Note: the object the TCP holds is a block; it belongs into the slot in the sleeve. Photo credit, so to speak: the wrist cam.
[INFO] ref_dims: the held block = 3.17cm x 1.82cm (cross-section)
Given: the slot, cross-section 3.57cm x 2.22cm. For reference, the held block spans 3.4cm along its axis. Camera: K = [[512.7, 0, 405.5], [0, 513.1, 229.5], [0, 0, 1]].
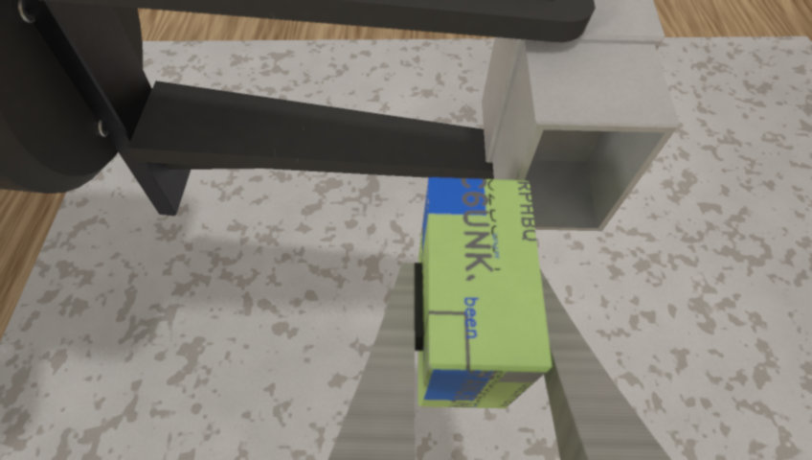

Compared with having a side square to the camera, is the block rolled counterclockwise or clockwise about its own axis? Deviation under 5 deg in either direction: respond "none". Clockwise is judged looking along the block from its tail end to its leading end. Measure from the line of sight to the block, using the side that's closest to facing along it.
Clockwise

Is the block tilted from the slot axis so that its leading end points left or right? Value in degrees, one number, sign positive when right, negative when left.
0

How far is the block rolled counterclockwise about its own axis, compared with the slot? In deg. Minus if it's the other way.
-1

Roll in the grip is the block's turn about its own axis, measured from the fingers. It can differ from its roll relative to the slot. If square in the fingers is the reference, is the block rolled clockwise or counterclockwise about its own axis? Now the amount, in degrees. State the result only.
1 deg clockwise

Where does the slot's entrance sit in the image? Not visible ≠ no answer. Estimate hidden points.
(574, 186)

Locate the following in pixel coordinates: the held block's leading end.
(466, 220)

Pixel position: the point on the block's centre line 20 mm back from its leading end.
(471, 313)

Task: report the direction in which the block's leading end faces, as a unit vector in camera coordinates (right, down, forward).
[0.02, -0.87, 0.49]

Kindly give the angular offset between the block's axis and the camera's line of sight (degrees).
60

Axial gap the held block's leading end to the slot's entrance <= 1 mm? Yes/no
No

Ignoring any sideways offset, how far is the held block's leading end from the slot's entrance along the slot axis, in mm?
8.3 mm

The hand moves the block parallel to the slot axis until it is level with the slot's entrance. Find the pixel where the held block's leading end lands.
(465, 187)
